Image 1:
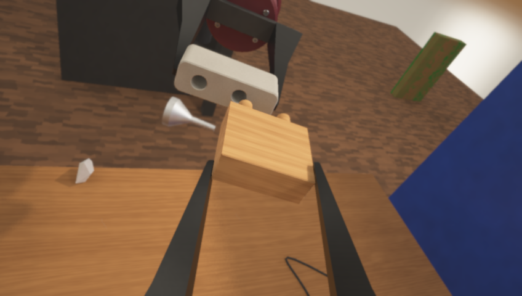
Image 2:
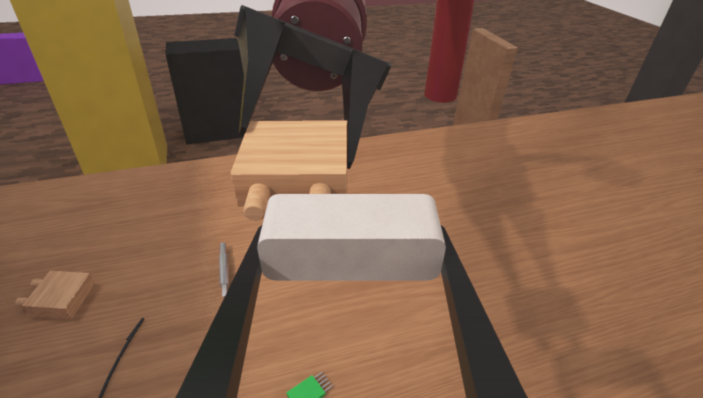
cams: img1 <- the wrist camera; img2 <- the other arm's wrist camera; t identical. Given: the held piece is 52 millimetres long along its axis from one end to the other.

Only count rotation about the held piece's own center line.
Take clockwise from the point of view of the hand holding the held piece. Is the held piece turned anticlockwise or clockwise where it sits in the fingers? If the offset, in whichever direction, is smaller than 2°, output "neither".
clockwise
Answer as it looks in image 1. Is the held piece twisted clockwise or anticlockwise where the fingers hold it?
clockwise
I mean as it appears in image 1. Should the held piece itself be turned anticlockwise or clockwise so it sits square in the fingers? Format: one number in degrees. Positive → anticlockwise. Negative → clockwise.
21.9
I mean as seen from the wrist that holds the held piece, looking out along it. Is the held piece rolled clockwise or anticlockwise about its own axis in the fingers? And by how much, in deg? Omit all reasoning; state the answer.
clockwise, 21.9°
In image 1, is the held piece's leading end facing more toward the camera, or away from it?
away
